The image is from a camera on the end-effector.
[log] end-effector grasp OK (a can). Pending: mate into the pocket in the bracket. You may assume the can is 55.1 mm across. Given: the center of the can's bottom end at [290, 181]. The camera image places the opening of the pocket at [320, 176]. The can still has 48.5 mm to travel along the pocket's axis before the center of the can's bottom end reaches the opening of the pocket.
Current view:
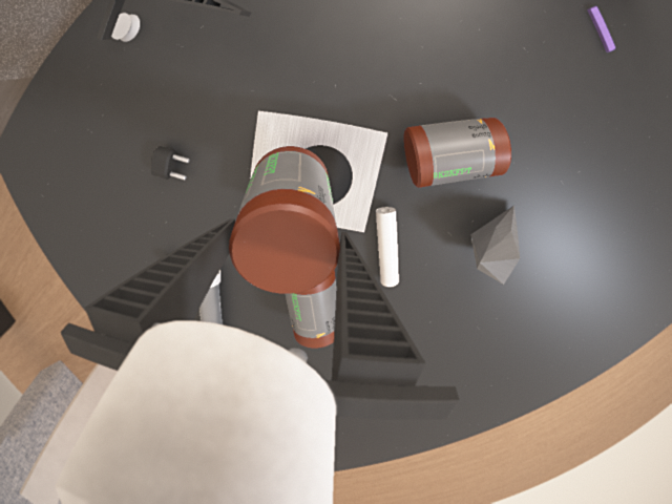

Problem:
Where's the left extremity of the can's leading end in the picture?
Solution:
[255, 183]
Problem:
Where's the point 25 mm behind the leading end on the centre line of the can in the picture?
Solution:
[288, 196]
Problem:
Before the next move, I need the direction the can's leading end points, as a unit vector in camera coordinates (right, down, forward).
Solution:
[-0.09, -0.60, 0.79]
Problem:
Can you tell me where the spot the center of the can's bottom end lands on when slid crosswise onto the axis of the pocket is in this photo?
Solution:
[315, 192]
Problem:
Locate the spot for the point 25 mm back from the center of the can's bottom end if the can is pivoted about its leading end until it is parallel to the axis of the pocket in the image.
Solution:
[284, 190]
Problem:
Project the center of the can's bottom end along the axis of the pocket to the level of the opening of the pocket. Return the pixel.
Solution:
[299, 167]
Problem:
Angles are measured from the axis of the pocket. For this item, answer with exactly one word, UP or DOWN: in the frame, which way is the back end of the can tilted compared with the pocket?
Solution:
DOWN
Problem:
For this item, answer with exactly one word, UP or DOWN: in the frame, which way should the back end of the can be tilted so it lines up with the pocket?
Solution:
UP
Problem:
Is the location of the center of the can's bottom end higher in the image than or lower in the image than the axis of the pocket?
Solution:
higher
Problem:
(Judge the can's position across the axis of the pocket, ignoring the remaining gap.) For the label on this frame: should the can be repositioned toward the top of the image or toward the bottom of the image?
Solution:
Bottom
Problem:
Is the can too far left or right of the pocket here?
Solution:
left
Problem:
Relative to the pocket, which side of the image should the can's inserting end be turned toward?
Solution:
Right
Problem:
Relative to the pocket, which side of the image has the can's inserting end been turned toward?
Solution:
Left
